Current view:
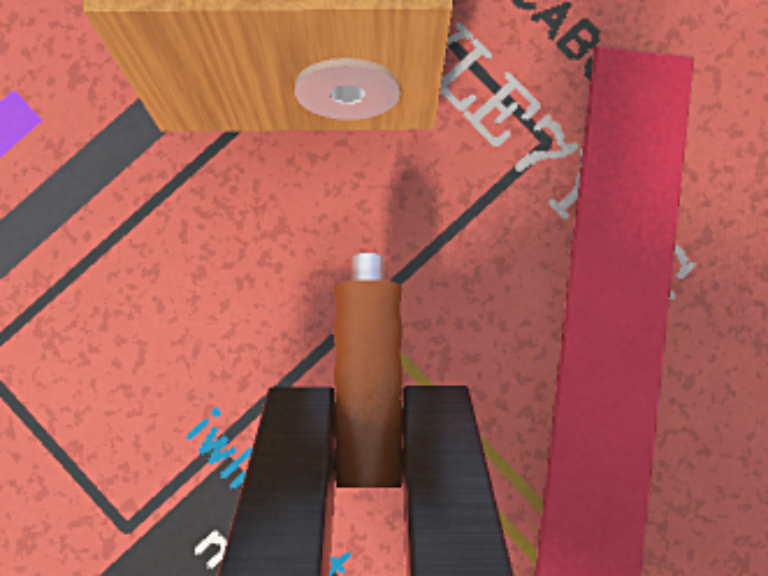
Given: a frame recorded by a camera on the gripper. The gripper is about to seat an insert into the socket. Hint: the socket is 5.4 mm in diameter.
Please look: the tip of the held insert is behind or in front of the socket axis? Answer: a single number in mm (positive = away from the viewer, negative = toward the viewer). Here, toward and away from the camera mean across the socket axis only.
-3
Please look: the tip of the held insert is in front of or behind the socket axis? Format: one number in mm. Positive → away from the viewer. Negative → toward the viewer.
-3
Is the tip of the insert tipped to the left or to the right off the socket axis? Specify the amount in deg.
0°
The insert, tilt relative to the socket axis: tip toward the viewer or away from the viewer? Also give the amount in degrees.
0°
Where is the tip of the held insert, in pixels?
(367, 257)
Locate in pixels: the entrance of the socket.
(347, 94)
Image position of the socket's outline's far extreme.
(347, 103)
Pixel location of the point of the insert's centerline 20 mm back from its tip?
(368, 388)
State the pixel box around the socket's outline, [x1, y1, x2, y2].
[330, 85, 364, 102]
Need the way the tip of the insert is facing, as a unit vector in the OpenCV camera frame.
[-0.01, -1.00, 0.07]
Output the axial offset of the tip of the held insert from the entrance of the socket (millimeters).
27
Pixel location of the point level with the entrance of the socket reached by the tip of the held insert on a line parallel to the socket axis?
(366, 83)
